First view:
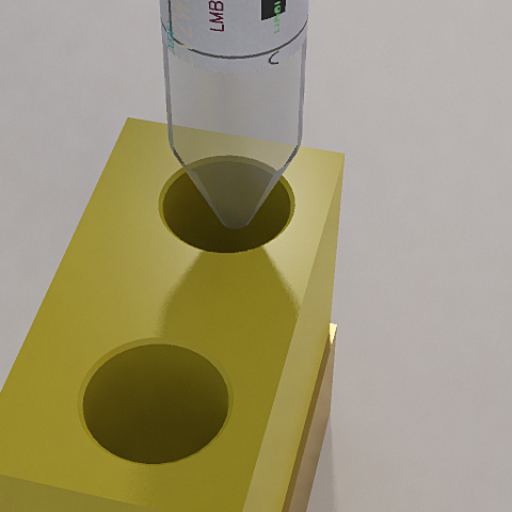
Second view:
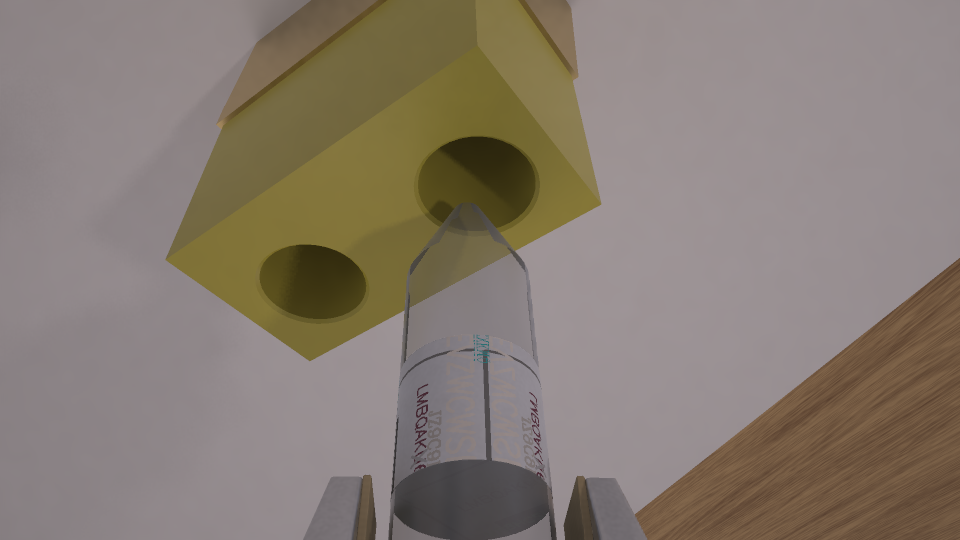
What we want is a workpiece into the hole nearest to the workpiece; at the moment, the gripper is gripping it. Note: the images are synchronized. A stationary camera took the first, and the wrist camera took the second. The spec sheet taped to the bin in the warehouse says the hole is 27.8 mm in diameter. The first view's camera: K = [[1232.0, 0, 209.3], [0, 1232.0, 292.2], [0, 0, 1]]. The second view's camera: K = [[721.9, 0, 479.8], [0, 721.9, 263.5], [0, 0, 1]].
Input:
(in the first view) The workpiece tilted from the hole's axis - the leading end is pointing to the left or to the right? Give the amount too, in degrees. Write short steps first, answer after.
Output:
Leading end at (235, 217)
50 mm back along its center line: (234, 25)
If it were straight, that would be at (234, 25)
The difference has a component of 0.0 px to the left
At about 5.53 px/mm, that's 0.0 / 5.53 = 0.0 mm
Its back end leans asin(0.0 / 50) = 0° that way
Answer: 0 degrees
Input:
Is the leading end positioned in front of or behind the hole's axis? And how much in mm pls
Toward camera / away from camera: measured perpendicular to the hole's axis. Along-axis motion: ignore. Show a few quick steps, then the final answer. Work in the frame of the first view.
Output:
The first view: leading end at (235, 217), hole at (226, 202)
The second view: leading end at (467, 213), hole at (476, 188)
Let g be the gap along the axis, d the offset away from the first view's camera, and s the offset to the right in the first view
s ≈ 1.9 mm
In the first view it looks -3.2 mm out along the axis: 0.7 g + 0.71 d = -3.2
In the second view it looks 5.7 mm out along the axis: 0.61 g - 0.6 d + 0.52 s = 5.7
Solving: g = 1.7 mm, d = -6.2 mm
Answer: In front, 6.2 mm
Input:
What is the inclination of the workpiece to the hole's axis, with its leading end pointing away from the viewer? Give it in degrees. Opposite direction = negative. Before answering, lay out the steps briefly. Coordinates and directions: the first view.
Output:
If it were straight, the workpiece would be seen about 44° from end-on
It's seen about 44° from end-on
Its back end leans 44 - 44 = 0°
Answer: 0
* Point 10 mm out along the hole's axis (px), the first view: (226, 169)
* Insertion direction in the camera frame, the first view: [0.02, 0.65, 0.76]
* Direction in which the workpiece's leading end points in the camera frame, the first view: [0.02, 0.65, 0.76]
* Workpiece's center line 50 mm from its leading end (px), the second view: (469, 381)
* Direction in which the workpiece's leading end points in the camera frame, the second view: [-0.02, -0.69, 0.73]
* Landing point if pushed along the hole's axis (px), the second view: (466, 208)
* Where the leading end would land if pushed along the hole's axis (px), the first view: (235, 223)
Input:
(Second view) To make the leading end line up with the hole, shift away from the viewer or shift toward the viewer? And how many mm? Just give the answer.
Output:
Toward, 5.9 mm
